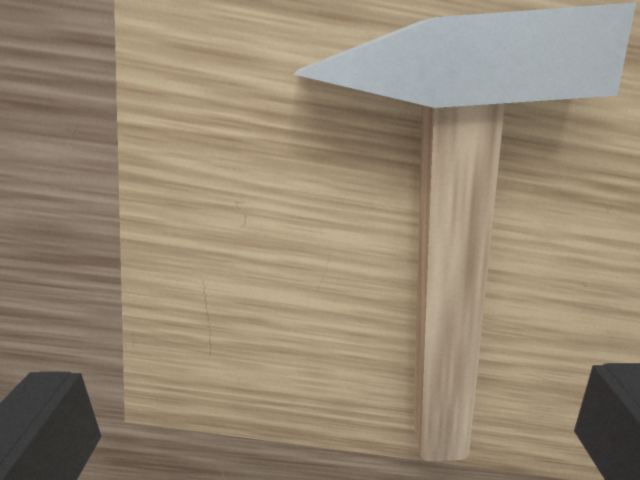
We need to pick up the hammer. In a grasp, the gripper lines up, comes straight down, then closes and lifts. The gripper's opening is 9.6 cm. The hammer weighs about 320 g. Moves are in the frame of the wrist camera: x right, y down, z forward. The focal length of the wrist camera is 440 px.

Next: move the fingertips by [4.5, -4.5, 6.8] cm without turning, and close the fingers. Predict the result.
It's held firmly, and lifts cleanly.

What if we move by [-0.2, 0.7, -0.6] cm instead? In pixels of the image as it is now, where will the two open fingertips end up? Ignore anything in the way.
[65, 454] and [590, 448]

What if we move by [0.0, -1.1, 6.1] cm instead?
[185, 305] and [471, 300]

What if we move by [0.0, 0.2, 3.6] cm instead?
[159, 362] and [503, 357]
